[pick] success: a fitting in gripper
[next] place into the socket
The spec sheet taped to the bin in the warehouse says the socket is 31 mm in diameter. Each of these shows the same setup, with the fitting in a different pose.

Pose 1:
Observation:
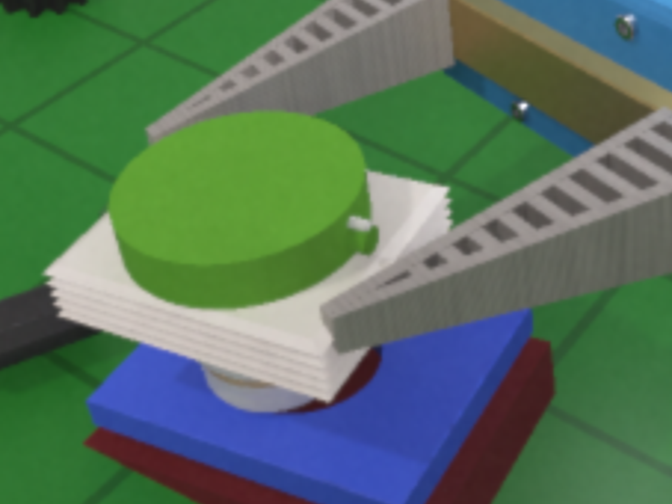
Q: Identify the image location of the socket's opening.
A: x=303, y=357
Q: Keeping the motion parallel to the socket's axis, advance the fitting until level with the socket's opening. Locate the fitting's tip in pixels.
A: x=277, y=369
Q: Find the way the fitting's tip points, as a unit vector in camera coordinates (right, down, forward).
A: [0.16, 0.81, 0.57]

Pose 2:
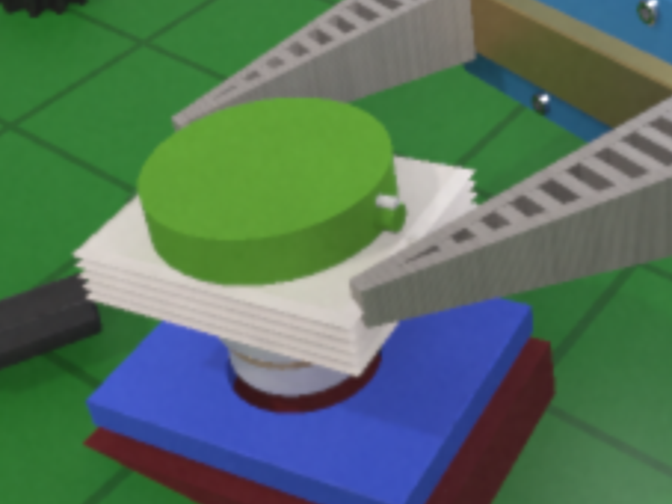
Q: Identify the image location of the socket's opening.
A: x=303, y=357
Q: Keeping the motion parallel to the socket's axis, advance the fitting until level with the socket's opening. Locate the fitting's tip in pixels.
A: x=303, y=357
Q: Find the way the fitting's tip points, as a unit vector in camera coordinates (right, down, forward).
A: [0.16, 0.83, 0.54]

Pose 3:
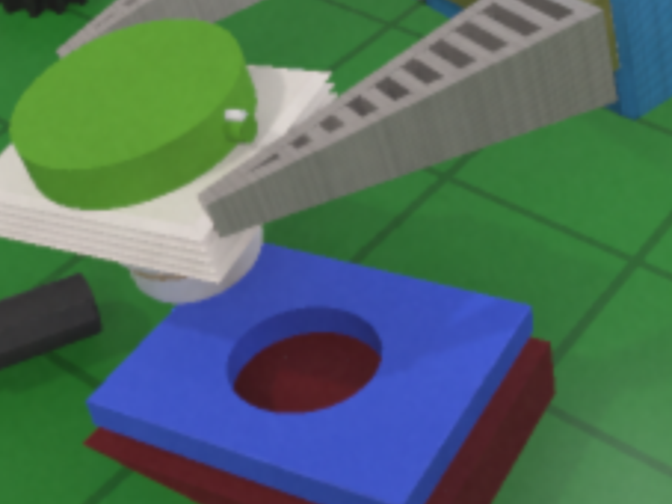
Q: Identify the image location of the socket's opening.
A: x=303, y=357
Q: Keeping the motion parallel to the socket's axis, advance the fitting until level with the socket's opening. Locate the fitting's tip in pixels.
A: x=211, y=304
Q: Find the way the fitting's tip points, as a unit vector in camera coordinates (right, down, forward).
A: [0.28, 0.75, 0.60]

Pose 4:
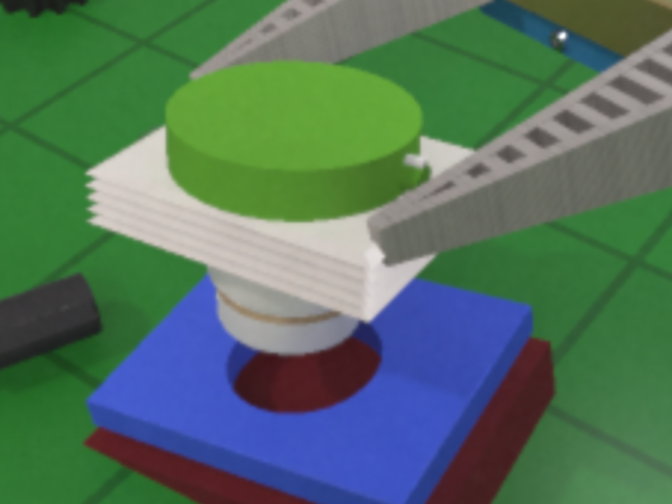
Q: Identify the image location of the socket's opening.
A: x=303, y=357
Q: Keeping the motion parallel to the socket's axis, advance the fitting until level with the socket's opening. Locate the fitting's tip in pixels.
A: x=297, y=351
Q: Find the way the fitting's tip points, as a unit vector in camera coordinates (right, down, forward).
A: [-0.02, 0.88, 0.47]

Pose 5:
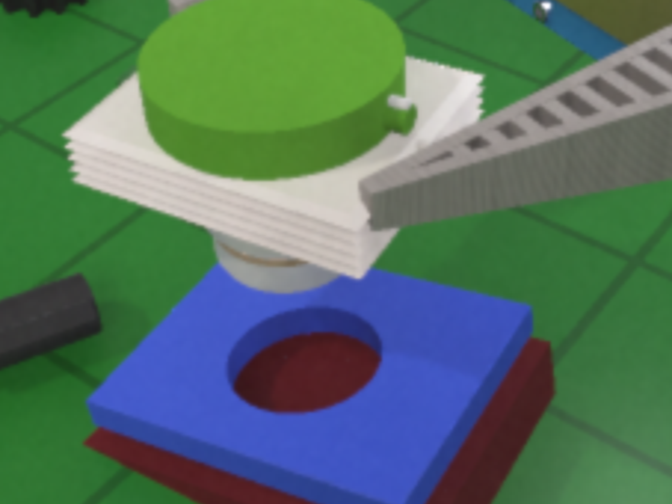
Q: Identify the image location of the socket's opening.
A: x=303, y=357
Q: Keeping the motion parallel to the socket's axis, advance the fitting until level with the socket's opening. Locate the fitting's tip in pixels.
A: x=307, y=336
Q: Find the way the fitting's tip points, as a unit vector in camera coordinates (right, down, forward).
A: [0.07, 0.78, 0.62]

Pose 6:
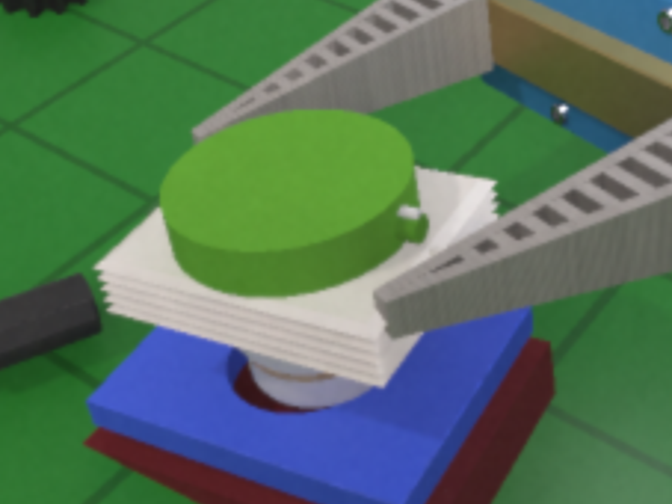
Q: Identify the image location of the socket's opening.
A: x=303, y=357
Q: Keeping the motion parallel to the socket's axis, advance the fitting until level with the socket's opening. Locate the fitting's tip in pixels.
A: x=323, y=361
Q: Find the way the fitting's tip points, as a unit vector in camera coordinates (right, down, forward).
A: [0.17, 0.83, 0.53]

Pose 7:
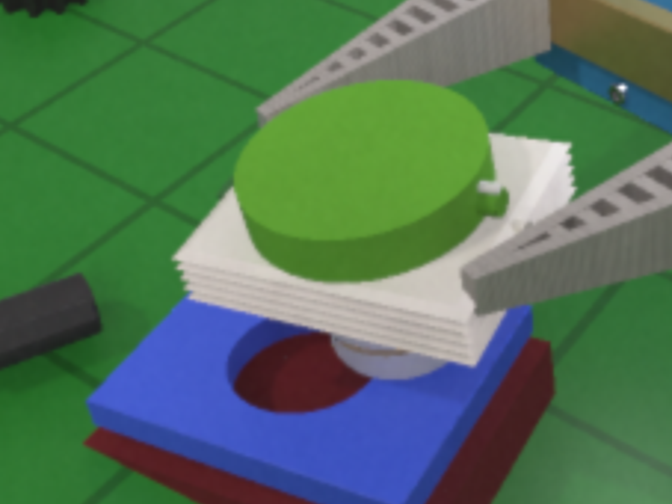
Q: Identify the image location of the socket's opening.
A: x=303, y=357
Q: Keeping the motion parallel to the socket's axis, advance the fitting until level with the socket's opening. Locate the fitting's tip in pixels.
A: x=404, y=338
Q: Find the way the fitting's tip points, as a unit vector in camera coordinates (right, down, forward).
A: [0.24, 0.78, 0.58]

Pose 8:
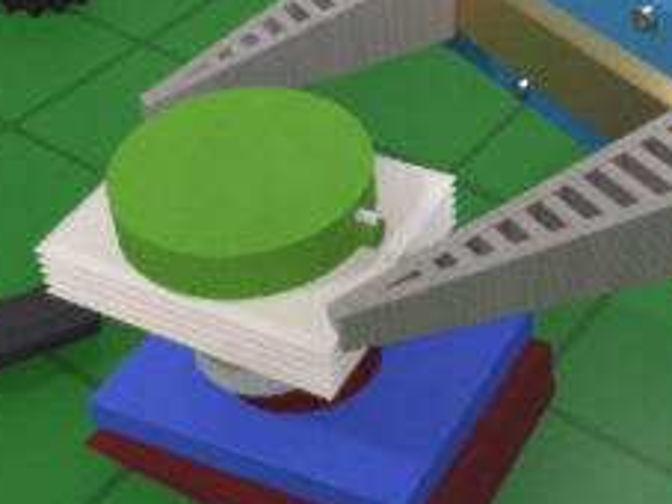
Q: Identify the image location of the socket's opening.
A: x=303, y=357
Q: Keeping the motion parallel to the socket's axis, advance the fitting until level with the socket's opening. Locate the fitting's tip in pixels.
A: x=274, y=376
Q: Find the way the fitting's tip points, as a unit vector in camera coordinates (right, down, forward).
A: [0.10, 0.77, 0.63]
